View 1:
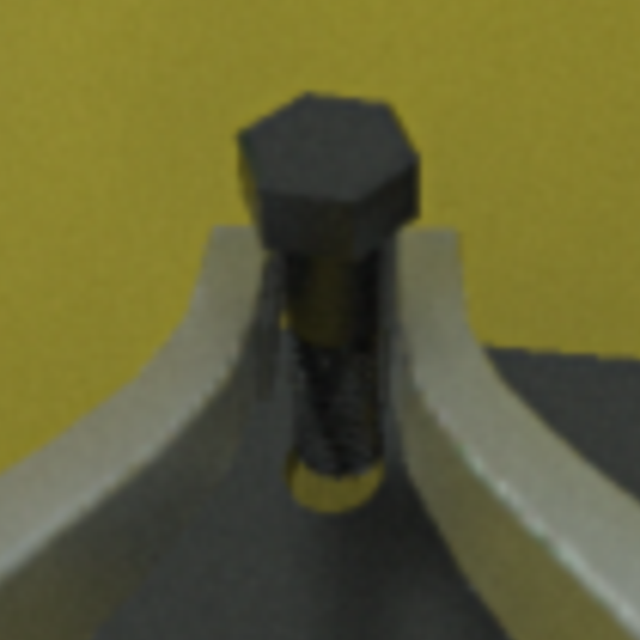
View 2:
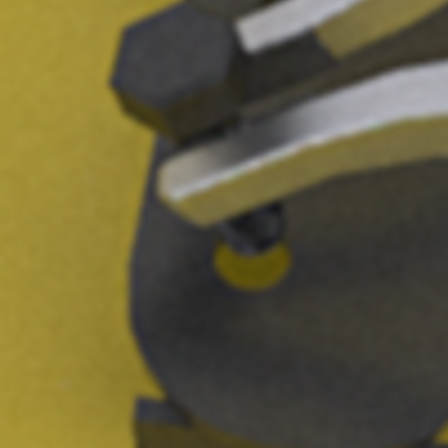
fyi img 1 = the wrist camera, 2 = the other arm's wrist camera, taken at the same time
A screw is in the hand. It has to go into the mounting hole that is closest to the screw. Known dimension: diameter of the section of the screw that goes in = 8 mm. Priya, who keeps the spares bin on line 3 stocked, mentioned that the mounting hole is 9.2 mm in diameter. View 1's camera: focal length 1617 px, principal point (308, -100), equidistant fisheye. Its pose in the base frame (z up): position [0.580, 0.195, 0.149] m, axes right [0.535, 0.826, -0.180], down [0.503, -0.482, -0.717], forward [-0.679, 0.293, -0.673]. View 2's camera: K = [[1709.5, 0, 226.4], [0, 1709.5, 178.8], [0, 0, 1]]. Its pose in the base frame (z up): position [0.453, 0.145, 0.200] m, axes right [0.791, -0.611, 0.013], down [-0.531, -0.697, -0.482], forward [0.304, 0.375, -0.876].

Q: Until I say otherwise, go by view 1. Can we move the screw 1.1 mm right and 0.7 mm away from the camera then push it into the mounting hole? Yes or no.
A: No. That move goes the wrong way. Tilt the screw's back end 11.9 degrees left and 12.9 degrees toward the camera, pivoting on its bottom. Move the screw 1.1 mm left and 0.7 mm away from the camera. Then guide it straight in.

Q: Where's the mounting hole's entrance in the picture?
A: (333, 466)

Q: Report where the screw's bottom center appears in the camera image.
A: (340, 449)

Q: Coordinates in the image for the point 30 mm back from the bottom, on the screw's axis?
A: (328, 180)

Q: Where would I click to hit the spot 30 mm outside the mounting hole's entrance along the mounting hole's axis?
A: (266, 289)

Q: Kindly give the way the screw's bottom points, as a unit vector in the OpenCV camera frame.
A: [0.04, 0.89, 0.46]

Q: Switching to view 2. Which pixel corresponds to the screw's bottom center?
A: (255, 229)

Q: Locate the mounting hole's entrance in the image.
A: (252, 254)

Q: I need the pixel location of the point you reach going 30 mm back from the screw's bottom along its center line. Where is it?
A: (181, 72)

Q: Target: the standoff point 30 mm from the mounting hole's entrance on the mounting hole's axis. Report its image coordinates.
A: (260, 124)

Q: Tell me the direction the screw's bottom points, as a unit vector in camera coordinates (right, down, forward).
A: [0.27, 0.56, 0.79]

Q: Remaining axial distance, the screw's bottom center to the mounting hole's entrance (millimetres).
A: 3.9 mm

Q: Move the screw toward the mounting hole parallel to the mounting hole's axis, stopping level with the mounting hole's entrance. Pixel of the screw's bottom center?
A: (254, 244)

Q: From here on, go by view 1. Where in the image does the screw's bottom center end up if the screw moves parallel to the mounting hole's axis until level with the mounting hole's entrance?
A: (347, 469)
